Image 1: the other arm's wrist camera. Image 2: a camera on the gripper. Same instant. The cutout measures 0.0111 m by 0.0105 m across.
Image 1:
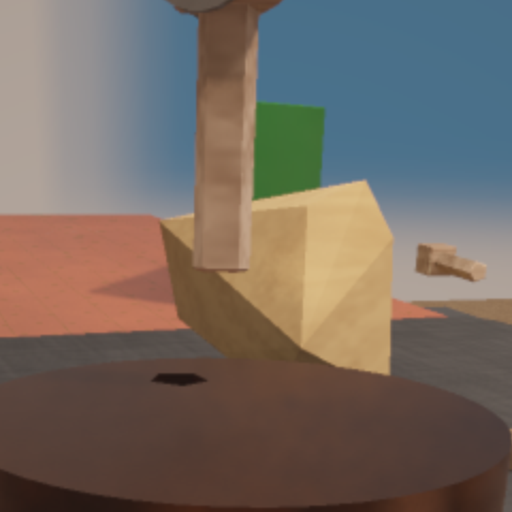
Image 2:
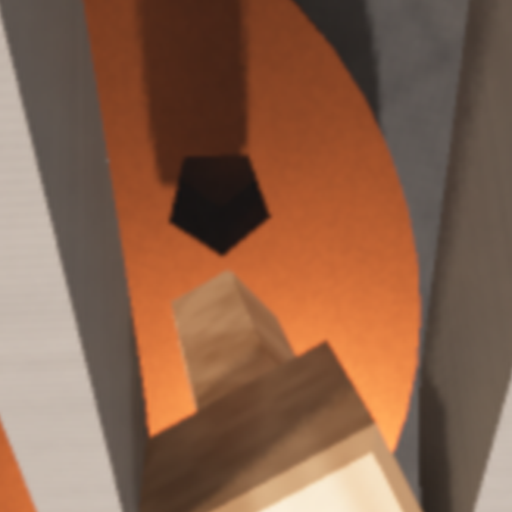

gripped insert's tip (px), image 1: (220, 271)
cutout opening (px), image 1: (178, 379)
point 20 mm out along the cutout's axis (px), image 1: (180, 268)
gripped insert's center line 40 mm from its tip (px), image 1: (227, 21)
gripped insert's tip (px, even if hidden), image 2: (220, 323)
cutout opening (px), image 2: (218, 202)
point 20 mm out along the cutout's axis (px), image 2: (219, 245)
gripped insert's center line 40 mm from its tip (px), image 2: (273, 471)
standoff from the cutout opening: 19.8 mm
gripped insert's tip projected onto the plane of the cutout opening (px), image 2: (220, 273)
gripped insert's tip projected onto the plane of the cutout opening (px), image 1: (217, 381)

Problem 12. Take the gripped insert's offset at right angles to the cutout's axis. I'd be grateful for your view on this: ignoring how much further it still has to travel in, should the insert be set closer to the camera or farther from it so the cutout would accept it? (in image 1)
farther

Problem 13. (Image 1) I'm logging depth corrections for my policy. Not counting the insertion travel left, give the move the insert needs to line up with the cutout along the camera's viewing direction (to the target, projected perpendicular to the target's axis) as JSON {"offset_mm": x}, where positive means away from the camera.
{"offset_mm": 1.5}

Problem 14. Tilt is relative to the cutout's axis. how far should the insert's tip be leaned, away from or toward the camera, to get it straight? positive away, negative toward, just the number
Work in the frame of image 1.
+5.3°

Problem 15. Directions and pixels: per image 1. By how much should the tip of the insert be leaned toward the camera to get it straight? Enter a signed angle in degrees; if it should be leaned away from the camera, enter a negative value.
-5.3°

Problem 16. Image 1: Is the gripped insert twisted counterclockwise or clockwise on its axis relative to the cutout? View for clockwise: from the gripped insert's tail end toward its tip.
counterclockwise

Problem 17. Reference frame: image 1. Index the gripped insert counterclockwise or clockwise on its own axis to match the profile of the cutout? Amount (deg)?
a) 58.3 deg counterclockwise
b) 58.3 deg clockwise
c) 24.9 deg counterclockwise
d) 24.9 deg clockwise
d
